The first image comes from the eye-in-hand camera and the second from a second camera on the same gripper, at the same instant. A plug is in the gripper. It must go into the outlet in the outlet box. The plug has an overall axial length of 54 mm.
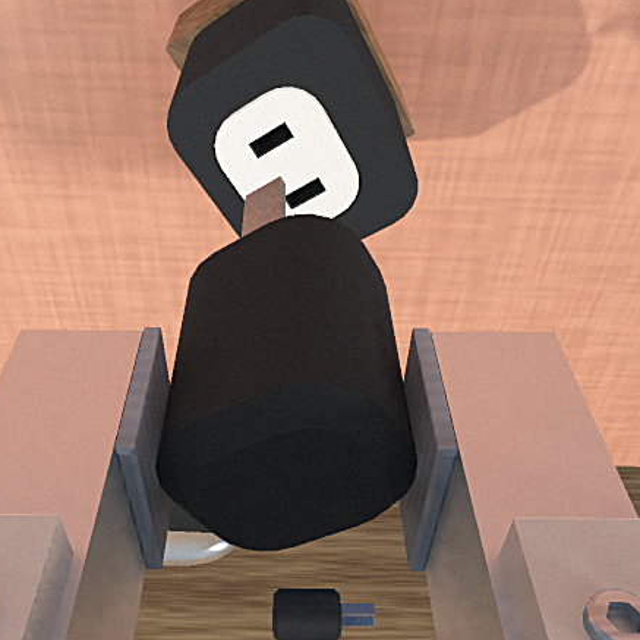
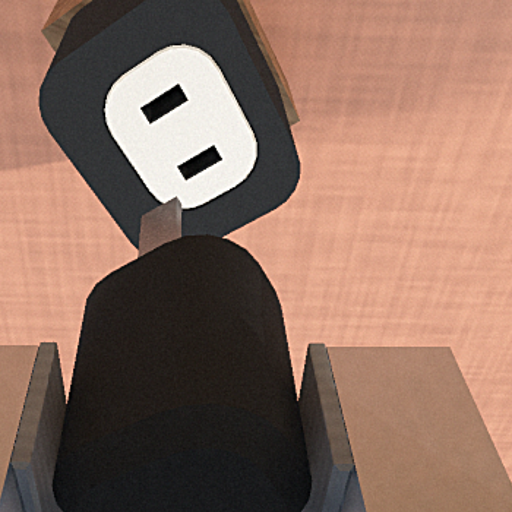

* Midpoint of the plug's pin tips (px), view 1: (286, 220)
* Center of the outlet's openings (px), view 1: (288, 167)
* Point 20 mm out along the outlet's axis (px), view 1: (288, 220)
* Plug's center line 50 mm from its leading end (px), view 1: (285, 468)
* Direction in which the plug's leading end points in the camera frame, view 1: [0.01, -0.70, 0.72]
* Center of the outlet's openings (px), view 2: (182, 134)
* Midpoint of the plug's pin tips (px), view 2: (183, 240)
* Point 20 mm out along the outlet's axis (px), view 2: (181, 183)
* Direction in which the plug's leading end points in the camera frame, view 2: [0.01, -0.69, 0.72]
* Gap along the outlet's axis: 29 mm
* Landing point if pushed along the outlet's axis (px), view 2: (183, 161)
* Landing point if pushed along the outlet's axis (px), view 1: (287, 142)

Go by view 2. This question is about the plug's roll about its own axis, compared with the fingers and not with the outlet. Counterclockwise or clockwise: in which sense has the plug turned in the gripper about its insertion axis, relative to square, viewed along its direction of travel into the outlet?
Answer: Counterclockwise

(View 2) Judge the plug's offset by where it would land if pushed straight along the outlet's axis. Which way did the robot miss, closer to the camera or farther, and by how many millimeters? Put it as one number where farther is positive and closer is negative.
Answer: +5 mm

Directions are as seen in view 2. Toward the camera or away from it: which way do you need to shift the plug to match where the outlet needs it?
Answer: Toward

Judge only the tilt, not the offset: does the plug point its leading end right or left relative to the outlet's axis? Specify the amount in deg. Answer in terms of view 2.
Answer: 0°
